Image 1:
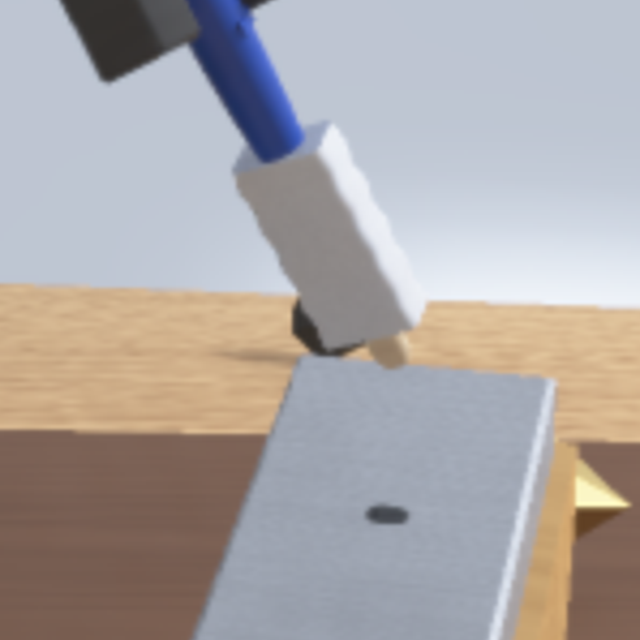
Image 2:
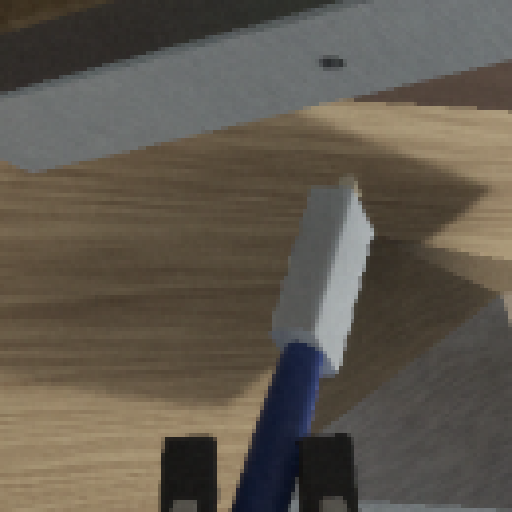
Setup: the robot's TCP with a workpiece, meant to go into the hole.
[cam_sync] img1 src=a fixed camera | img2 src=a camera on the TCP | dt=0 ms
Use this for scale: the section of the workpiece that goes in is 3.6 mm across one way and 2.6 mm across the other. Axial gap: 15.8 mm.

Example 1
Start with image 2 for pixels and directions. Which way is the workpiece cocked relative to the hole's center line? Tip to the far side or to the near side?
Far side
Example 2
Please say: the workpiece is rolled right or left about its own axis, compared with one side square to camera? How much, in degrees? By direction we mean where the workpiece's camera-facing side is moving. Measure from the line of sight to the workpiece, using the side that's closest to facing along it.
Unclear from this view: probably between 60 degrees left and 1 degree right. I'd look again from closer, or from another side.
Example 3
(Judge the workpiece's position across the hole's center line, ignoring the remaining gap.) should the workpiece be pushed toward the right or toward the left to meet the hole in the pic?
toward the left
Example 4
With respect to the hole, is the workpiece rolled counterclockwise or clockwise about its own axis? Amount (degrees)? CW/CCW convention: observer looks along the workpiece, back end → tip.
Unclear from this view: probably between 33 degrees clockwise and 0 degrees. I'd look again from closer, or from another side.
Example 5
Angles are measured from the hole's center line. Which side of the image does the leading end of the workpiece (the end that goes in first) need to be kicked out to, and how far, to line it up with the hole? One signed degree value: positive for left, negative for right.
15°
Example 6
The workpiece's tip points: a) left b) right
b
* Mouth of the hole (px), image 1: (387, 515)
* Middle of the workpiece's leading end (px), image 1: (397, 362)
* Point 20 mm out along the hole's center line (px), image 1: (388, 329)
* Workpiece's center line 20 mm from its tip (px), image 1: (302, 187)
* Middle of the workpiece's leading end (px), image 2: (350, 181)
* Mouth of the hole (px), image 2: (331, 63)
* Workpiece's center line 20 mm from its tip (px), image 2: (312, 319)
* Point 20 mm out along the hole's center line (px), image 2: (340, 215)
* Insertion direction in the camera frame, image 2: [-0.04, -0.91, 0.42]
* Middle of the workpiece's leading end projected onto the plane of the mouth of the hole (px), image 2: (342, 62)
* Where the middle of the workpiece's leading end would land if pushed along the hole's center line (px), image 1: (396, 508)
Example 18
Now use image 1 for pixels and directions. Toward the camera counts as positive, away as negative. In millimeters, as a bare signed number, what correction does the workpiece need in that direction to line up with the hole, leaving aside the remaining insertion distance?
1
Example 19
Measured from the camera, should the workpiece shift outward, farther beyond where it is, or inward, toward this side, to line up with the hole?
Inward
